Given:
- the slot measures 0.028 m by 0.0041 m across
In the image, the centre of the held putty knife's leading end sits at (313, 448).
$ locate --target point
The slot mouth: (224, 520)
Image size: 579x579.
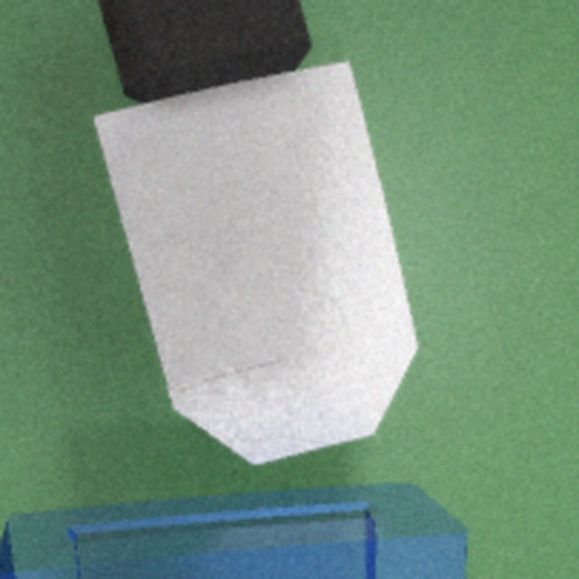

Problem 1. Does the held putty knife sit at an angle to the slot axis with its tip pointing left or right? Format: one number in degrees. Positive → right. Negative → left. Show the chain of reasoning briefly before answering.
Tip at (313, 448)
30 mm back along its center line: (243, 169)
If it were straight, that would be at (304, 161)
The difference has a component of 61.2 px left
At about 10.13 px/mm, that's 61.2 / 10.13 = 6.0 mm
Its tail end leans asin(6.0 / 30) = 12° that way, so its tip points right
Answer: 12
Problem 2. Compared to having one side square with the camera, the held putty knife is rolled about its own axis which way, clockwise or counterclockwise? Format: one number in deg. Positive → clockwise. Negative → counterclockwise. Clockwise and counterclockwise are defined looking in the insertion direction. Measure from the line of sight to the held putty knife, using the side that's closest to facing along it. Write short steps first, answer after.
Across its tip, its midline runs from (253, 464) to (372, 433)
Square to the camera, that would run from (253, 462) to (373, 435)
So it's rolled about 9° counterclockwise
Answer: -9
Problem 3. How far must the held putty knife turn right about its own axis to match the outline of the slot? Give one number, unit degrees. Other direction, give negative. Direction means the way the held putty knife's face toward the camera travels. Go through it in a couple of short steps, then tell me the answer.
Across its tip, its midline runs from (253, 464) to (372, 433)
Matched to the slot, that would run from (253, 464) to (372, 433)
So it's rolled about 0°
Answer: 0
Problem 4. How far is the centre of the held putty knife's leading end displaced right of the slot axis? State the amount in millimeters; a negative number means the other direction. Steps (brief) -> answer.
Tip at (313, 448), slot at (224, 520)
Gap along the axis ≈ 3.5 mm
Pushed straight in, it lands at (314, 480)
Its miss has a component of 90.4 px right
Scale that way ≈ 10.07 px/mm
Offset = 90.4 / 10.07 = 9.0 mm
Answer: 9.0
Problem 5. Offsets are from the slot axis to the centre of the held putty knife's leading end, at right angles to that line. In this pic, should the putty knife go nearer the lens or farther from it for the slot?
Nearer
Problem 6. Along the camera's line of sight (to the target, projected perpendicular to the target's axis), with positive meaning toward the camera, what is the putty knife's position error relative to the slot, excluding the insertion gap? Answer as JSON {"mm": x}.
{"mm": -13.3}
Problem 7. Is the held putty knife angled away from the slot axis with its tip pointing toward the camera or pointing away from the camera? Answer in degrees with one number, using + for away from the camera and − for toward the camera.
-2
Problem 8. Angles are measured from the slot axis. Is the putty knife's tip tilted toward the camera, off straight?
Yes.
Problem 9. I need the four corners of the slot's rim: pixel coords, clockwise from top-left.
(75, 527), (365, 503), (376, 515), (74, 540)
